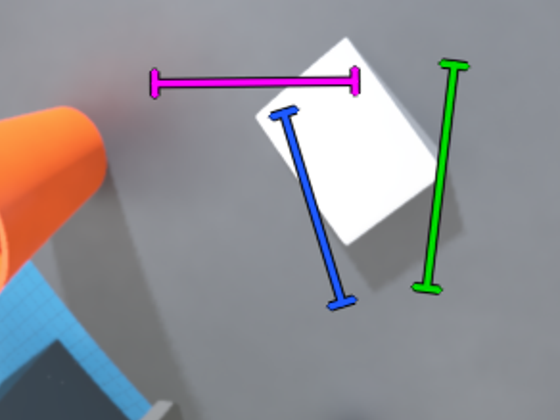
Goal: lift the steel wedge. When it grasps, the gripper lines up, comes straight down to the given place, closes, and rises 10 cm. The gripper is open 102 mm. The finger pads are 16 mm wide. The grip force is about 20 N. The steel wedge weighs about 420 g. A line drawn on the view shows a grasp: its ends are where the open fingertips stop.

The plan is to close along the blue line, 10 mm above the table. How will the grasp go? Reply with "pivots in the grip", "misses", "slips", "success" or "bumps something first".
slips
